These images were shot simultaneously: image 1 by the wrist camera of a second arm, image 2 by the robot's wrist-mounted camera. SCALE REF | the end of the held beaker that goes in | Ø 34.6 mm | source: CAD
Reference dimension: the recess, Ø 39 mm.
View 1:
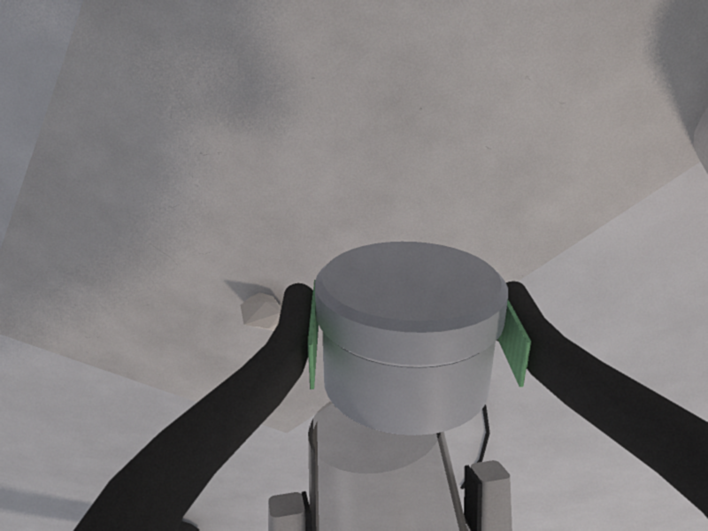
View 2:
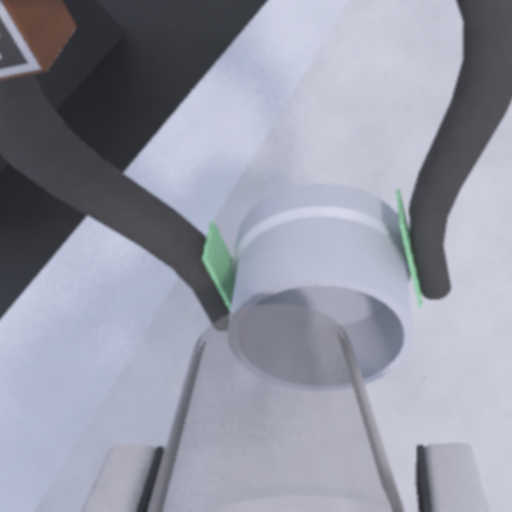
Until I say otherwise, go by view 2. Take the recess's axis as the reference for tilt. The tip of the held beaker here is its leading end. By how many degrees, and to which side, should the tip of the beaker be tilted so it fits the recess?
5.3° to the right
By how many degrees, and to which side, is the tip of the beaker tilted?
5.3° to the left
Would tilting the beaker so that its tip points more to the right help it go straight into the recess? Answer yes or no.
yes
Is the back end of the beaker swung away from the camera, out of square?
No
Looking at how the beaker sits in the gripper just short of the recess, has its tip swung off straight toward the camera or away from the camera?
Its tip has swung 5.1° away from the camera.
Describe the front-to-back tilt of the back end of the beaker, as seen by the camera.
Leaning toward the camera
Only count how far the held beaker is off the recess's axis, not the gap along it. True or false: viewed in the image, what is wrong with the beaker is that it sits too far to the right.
False
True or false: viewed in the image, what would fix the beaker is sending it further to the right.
True
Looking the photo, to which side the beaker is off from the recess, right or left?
Left
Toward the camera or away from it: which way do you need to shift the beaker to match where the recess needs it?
Away
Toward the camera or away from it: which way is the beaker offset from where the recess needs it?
Toward
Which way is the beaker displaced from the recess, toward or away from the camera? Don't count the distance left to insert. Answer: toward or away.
toward
